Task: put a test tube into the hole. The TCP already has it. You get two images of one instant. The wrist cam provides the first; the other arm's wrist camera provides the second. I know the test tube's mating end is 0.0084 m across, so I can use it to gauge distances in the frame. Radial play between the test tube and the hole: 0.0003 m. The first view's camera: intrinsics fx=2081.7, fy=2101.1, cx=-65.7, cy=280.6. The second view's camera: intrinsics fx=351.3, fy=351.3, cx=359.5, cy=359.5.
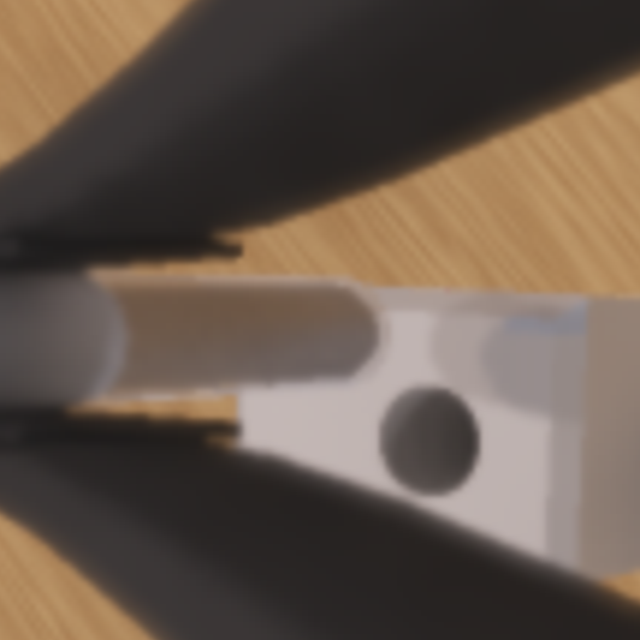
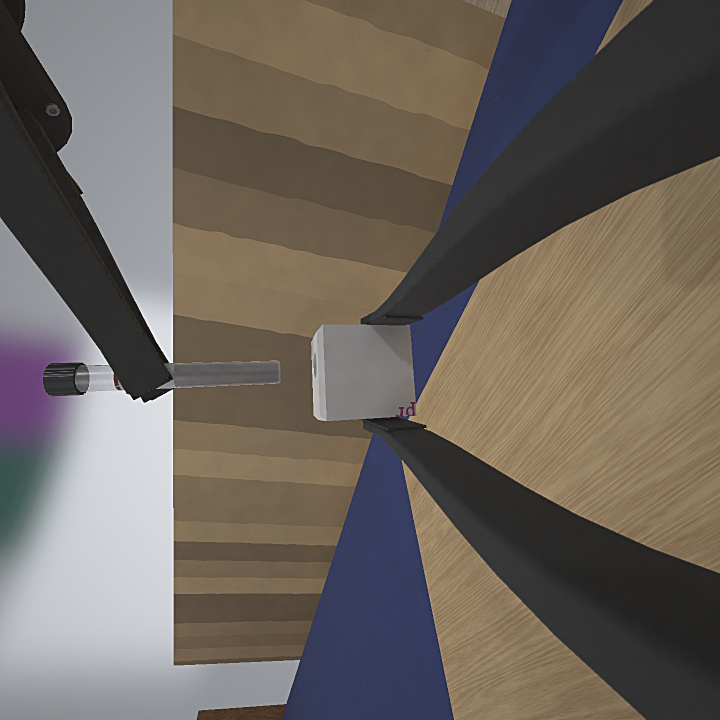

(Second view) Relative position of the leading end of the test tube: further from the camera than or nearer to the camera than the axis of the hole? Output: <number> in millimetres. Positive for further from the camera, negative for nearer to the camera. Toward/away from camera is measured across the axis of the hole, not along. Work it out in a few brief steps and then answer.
The second view: tip at (280,372), hole at (315,364)
The first view: tip at (346,332), hole at (428,440)
Let g be the gap along the axis, d the offset away from the second view's camera, and s the offset downward in the second view
s ≈ 2.2 mm
In the second view it looks 12.5 mm out along the axis: 0.99 g + 0.11 d = 12.5
In the first view it looks -8.6 mm across the axis (down is positive): -0.96 d - 0.28 s = -8.6
Solving: g = 11.7 mm, d = 8.3 mm
Answer: 8.3

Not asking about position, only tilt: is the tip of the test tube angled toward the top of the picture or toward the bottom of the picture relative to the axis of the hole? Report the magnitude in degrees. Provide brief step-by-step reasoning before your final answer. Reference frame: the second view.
Tip at (280,372)
50 mm back along its center line: (123,377)
If it were straight, that would be at (124,376)
The difference has a component of 1.1 px toward the bottom of the picture
At about 3.05 px/mm, that's 1.1 / 3.05 = 0.4 mm
Its back end leans asin(0.4 / 50) = 0° that way
Answer: 0°

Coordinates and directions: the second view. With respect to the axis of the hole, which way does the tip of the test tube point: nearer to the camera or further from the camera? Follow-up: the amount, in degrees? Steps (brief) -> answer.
Tip at (280,372)
50 mm back along its center line: (123,377)
If it were straight, that would be at (124,376)
The difference has a component of 0.8 px nearer to the camera
At about 1.26 px/mm, that's 0.8 / 1.26 = 0.6 mm
Its back end leans asin(0.6 / 50) = 1° that way, so its tip points further from the camera
Answer: further, 1°

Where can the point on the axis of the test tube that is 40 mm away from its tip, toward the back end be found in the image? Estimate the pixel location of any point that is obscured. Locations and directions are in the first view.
(14,340)

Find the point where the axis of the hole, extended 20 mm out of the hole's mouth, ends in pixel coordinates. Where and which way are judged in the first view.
(298,451)

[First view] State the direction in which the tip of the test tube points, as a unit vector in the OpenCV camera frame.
[0.66, 0.01, 0.75]

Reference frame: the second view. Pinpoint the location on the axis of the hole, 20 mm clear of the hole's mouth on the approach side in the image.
(255,366)

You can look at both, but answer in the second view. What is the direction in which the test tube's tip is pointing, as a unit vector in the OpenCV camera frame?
[0.97, -0.03, 0.25]

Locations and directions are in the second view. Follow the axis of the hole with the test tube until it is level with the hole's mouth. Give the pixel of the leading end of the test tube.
(312,371)

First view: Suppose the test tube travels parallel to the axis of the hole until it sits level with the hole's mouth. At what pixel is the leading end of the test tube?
(419,333)
